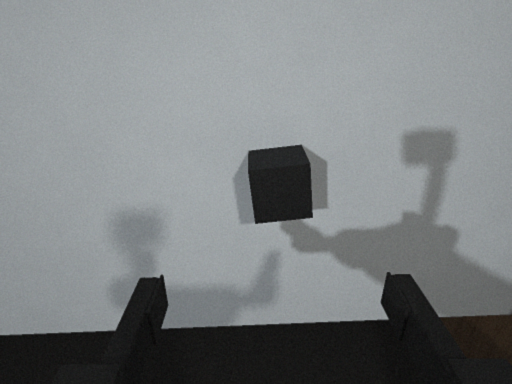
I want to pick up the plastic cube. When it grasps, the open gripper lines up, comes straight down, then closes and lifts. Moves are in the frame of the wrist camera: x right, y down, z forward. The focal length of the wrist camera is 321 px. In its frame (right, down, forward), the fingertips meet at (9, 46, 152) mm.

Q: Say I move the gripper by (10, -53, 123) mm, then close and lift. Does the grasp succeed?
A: Yes

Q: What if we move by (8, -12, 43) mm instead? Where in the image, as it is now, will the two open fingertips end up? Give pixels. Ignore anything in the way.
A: (199, 249) and (369, 247)
